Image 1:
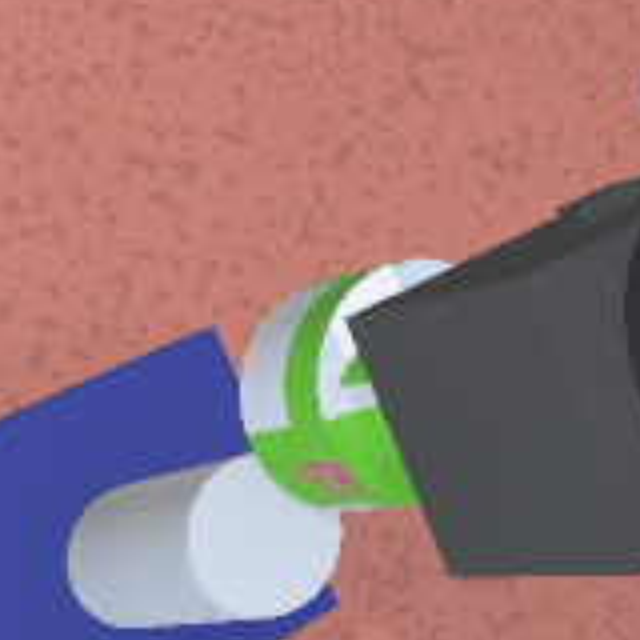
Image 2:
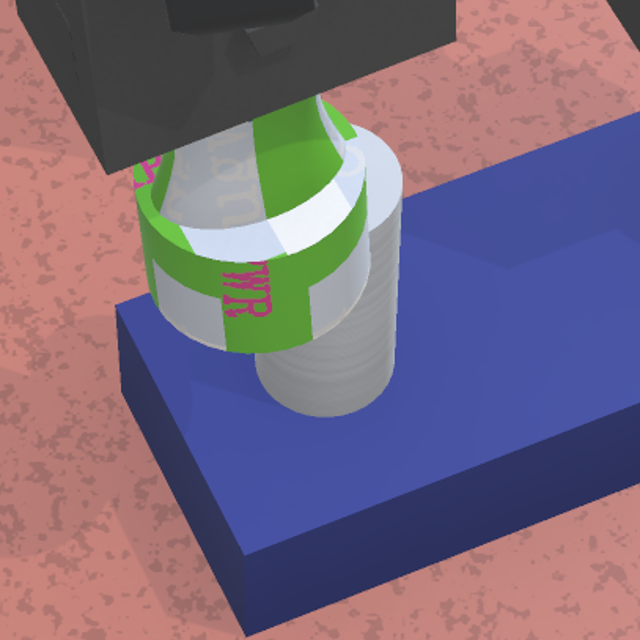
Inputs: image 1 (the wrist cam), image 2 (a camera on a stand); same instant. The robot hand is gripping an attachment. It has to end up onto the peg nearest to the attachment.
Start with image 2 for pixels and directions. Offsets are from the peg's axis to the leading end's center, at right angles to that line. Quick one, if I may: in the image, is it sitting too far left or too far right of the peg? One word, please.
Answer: left
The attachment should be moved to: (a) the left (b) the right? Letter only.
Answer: b
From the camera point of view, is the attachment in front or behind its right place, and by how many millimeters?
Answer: In front, 14 mm
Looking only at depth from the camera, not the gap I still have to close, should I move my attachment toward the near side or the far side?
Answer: Toward the far side.
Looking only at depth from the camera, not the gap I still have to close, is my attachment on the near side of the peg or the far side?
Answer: It's on the near side.
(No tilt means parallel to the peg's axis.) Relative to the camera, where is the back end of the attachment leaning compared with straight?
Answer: Away from the camera
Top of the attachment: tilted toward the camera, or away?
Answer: Away
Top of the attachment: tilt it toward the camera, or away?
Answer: Toward
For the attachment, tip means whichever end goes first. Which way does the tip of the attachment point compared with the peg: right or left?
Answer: Right
